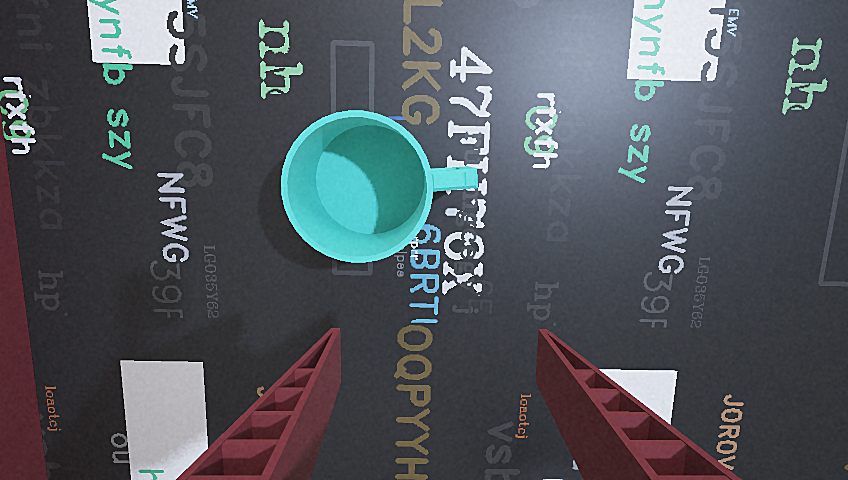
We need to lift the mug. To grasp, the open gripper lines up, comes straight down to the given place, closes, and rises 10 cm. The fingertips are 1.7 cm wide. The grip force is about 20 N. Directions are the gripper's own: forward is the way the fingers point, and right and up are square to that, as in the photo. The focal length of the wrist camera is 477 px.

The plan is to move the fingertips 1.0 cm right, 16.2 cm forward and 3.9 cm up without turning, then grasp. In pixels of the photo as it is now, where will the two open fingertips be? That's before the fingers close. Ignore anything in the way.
(396, 187) and (492, 188)

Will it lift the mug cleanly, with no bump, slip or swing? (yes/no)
yes

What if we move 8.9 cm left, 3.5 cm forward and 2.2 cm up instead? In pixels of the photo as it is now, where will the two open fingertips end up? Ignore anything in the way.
(110, 255) and (275, 257)

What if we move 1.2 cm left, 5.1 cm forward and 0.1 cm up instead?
(330, 300) and (476, 301)

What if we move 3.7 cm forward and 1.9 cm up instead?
(355, 266) and (514, 267)

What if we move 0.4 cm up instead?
(340, 341) and (537, 342)

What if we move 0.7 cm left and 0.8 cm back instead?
(310, 366) and (518, 367)

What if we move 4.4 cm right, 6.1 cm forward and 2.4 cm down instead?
(463, 349) and (598, 350)

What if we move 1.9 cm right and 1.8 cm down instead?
(403, 410) and (594, 411)

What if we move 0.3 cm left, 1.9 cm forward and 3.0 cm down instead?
(342, 413) and (511, 414)
